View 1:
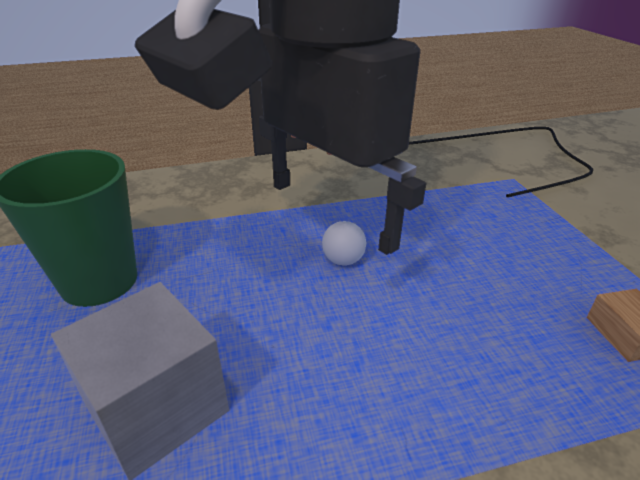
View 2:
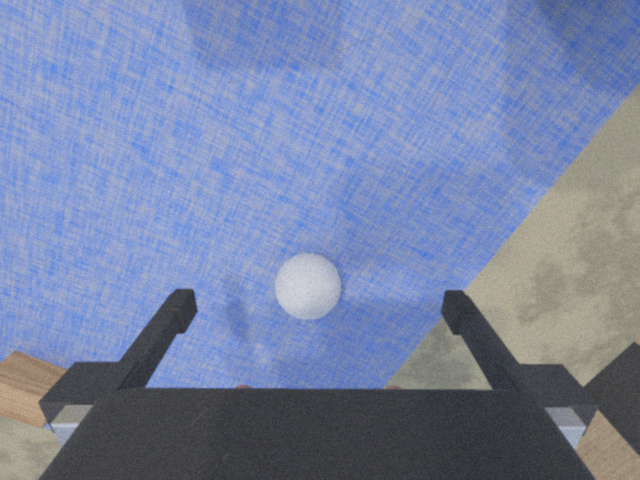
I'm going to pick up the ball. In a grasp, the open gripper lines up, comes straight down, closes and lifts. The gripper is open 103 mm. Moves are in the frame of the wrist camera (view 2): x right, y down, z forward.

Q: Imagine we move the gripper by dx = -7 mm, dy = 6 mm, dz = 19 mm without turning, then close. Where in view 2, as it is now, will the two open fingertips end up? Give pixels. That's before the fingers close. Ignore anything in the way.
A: (197, 304) and (411, 305)

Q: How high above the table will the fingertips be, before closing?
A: 29 mm

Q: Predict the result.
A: It slips out of the fingers as they lift.

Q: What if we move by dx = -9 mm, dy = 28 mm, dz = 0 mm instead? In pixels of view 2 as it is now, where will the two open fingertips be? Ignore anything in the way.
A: (175, 368) and (421, 369)

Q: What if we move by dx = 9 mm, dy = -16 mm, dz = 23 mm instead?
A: (233, 257) and (443, 259)

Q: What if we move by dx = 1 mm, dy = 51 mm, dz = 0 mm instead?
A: (198, 421) and (444, 422)

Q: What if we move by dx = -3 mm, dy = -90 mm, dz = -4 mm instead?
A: (184, 80) and (437, 81)
